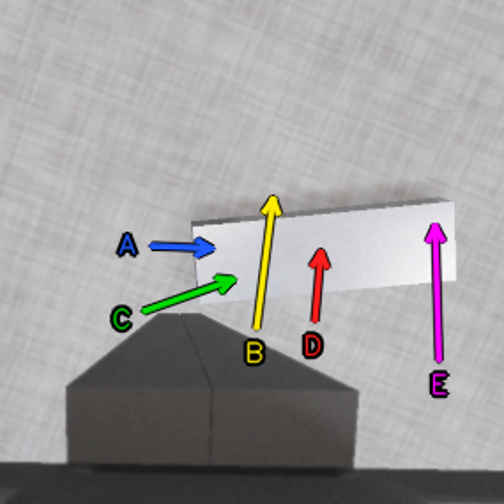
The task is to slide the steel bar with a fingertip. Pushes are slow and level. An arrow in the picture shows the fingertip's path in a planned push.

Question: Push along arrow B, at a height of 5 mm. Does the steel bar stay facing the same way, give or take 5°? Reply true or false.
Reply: false

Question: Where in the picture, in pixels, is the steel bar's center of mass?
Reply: [320, 250]

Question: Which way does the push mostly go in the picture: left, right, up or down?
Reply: up

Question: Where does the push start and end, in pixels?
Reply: From [256, 327] to [273, 198]
